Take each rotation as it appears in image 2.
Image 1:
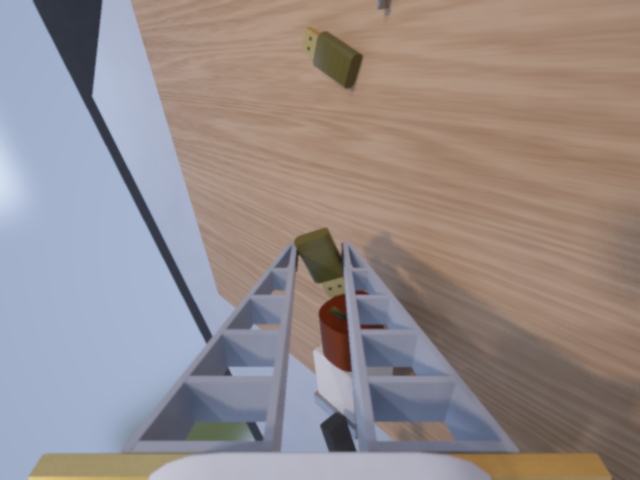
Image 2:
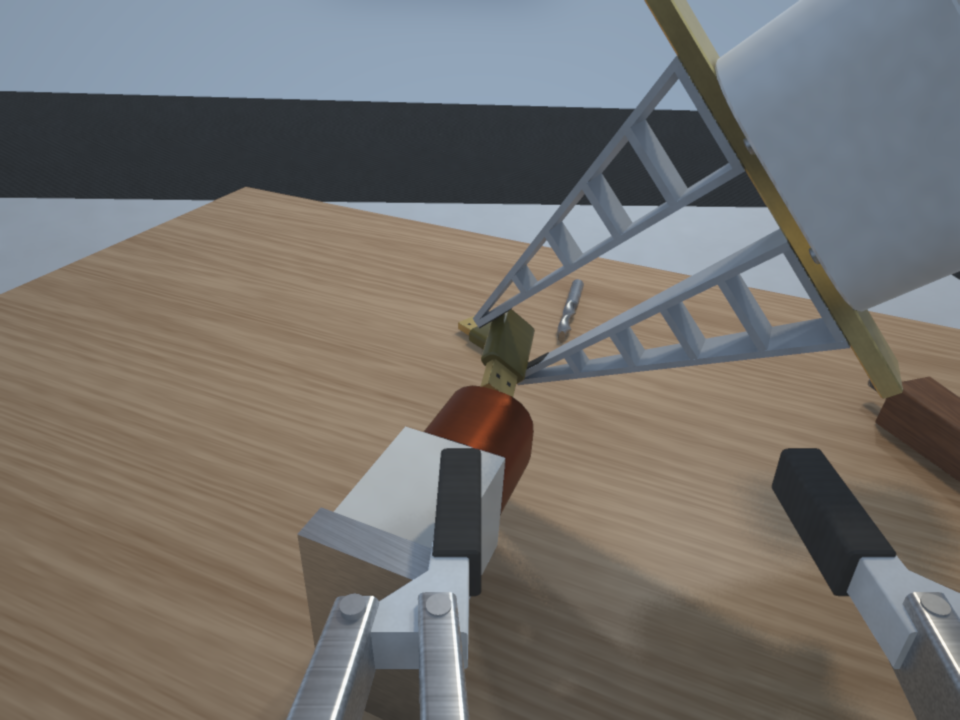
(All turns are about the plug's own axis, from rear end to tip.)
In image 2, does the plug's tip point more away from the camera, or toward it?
toward
